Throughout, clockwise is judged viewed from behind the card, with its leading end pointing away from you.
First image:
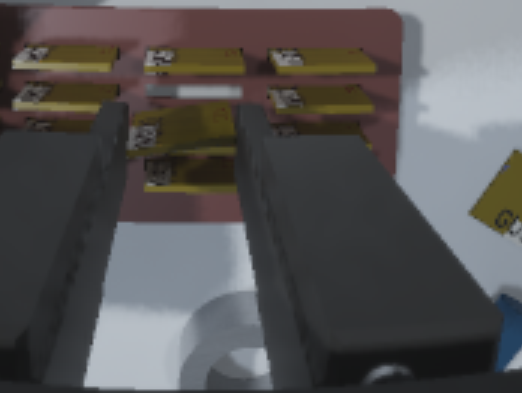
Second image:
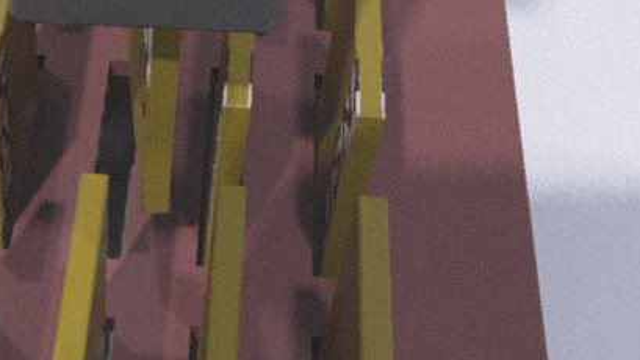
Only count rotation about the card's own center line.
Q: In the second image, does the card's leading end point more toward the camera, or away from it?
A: away
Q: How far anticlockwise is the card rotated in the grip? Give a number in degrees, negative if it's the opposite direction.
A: 9
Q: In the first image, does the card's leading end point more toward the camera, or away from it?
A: away
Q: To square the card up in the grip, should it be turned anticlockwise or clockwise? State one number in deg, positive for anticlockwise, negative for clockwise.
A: -9
